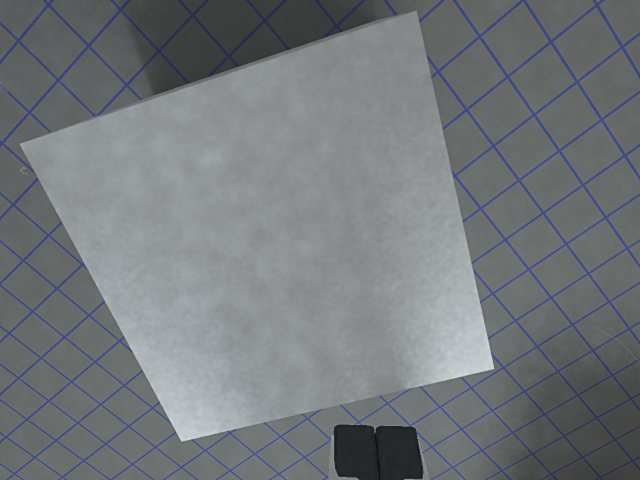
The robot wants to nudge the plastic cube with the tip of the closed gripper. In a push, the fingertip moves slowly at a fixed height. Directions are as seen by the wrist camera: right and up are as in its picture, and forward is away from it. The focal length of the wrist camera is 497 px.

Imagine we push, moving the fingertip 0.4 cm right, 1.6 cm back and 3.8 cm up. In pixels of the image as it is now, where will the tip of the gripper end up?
[407, 240]

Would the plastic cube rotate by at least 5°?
Yes

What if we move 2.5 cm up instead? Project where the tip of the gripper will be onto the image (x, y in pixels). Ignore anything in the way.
[373, 305]

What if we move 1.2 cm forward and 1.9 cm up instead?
[367, 328]

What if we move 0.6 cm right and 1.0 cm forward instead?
[397, 418]
